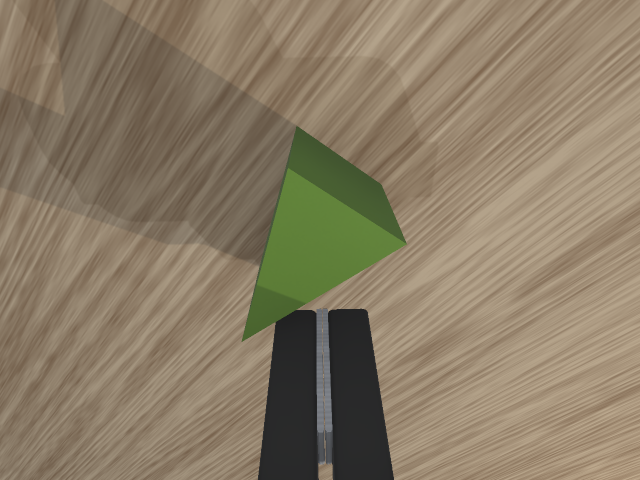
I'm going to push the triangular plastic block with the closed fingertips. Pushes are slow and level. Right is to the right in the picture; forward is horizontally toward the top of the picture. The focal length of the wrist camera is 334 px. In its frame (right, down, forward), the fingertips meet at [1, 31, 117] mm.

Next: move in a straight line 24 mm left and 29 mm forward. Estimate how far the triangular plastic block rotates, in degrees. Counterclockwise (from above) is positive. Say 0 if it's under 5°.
-54

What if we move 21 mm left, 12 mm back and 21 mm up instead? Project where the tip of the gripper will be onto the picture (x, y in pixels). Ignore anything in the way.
[257, 406]

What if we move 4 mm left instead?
[310, 328]

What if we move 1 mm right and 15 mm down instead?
[324, 298]

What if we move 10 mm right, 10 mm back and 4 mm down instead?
[349, 339]

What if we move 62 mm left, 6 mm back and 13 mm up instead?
[135, 372]
